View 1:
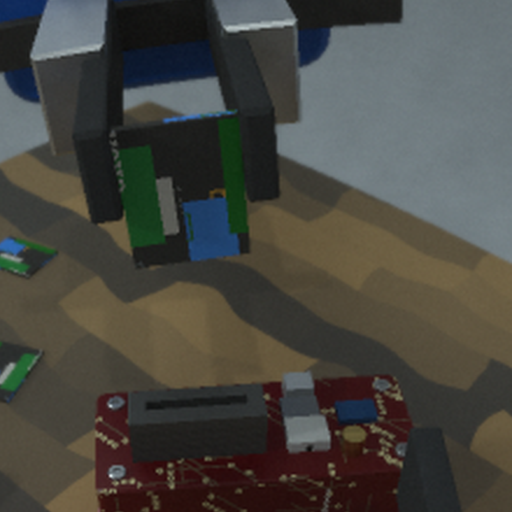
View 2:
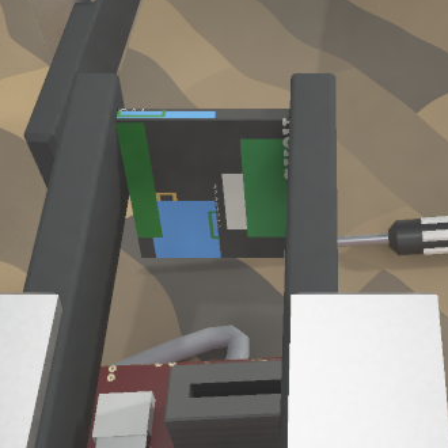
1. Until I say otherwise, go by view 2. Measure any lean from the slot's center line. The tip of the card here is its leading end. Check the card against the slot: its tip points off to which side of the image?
Left
